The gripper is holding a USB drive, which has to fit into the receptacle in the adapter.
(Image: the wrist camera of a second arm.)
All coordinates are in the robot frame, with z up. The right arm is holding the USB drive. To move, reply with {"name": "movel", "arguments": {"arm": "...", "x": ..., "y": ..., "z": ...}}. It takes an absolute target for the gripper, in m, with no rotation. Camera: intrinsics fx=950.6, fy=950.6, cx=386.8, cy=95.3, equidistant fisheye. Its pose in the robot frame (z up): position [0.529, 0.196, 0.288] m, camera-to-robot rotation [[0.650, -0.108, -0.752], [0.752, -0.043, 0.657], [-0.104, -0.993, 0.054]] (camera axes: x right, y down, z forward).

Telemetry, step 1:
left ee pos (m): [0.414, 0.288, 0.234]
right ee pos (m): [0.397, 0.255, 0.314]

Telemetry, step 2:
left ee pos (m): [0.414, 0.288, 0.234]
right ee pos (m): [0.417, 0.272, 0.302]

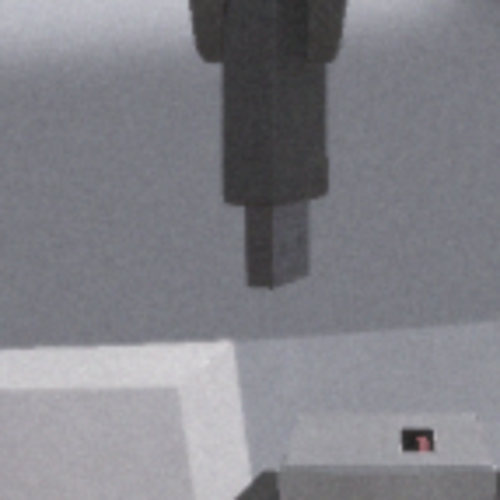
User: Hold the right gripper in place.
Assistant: {"name": "movel", "arguments": {"arm": "right", "x": 0.417, "y": 0.272, "z": 0.302}}
